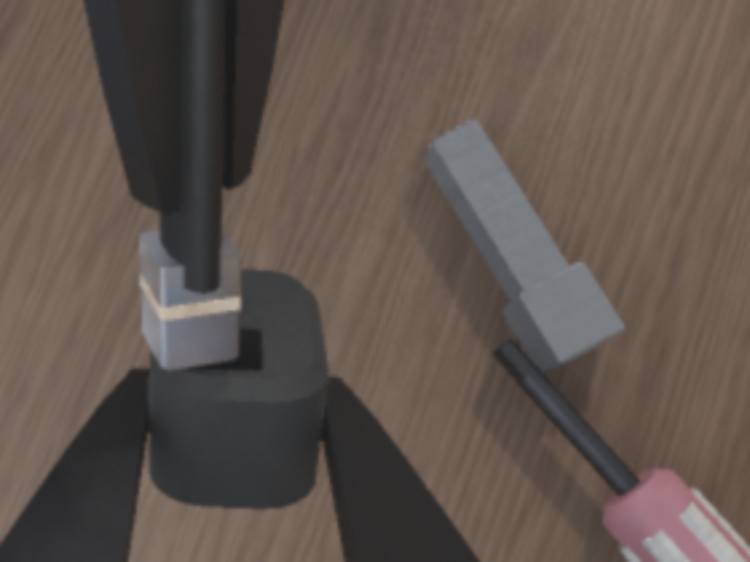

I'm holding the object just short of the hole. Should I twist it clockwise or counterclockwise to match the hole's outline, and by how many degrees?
Clockwise, 19 degrees.
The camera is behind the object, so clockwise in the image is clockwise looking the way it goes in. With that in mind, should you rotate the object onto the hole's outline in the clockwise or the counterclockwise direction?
Rotate it in the clockwise direction.
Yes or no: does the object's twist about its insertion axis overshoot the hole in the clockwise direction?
No
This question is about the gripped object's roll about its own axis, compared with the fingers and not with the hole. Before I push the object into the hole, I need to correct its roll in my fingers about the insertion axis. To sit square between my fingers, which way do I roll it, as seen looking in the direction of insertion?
Counterclockwise
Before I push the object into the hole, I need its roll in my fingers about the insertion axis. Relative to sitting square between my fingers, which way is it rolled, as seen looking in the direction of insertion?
Clockwise
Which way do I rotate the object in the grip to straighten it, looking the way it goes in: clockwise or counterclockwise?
counterclockwise
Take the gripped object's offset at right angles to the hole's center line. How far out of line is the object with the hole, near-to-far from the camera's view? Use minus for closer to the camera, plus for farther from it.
-5 mm
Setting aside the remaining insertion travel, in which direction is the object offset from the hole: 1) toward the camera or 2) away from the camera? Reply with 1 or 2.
1
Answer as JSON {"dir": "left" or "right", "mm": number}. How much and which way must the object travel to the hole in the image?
{"dir": "right", "mm": 4}
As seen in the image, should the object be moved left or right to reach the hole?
Right
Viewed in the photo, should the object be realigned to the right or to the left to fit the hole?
Right
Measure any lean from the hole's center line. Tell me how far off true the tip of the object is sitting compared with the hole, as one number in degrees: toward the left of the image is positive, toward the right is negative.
-2°
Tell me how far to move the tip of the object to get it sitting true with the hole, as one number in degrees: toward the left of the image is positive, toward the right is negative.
2°
